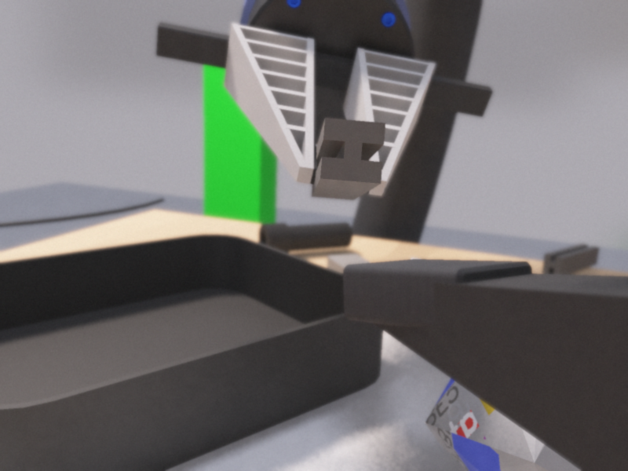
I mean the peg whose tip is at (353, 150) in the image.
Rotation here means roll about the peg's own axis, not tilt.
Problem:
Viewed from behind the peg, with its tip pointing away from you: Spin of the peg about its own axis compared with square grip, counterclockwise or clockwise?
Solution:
Clockwise
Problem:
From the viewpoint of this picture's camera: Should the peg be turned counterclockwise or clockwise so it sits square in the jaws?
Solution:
Clockwise
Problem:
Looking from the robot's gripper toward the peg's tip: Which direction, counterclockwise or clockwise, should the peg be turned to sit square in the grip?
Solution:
Counterclockwise
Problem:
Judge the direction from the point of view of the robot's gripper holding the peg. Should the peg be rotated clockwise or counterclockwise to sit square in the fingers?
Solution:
Counterclockwise
